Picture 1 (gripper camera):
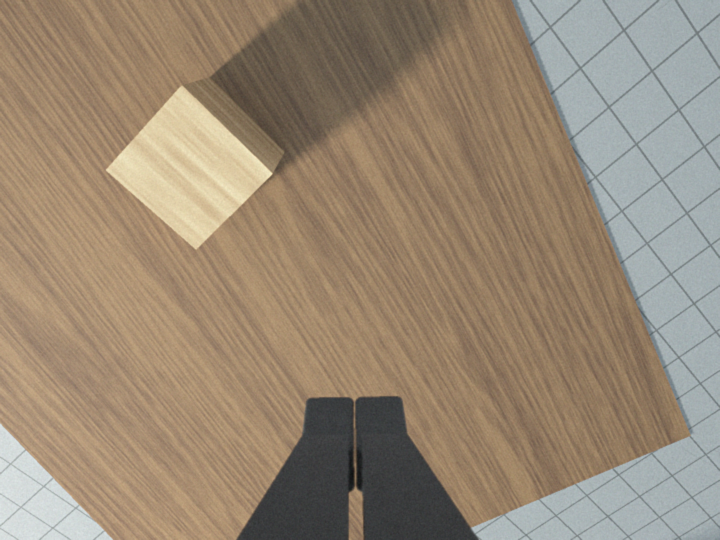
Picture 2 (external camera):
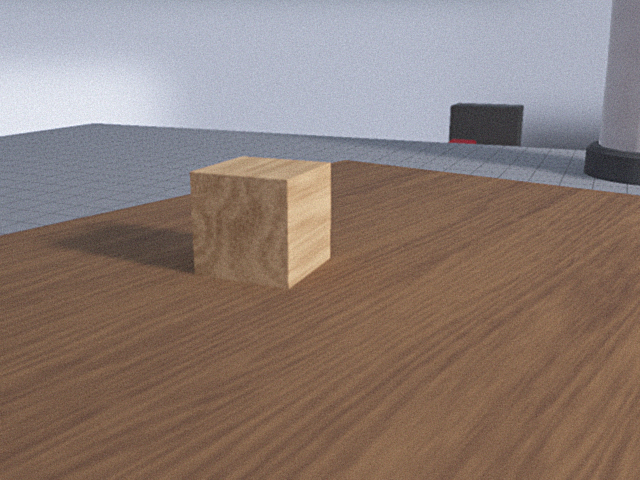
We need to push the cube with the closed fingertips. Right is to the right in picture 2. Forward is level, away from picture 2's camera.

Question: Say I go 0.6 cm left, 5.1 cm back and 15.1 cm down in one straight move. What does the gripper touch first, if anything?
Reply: The cube
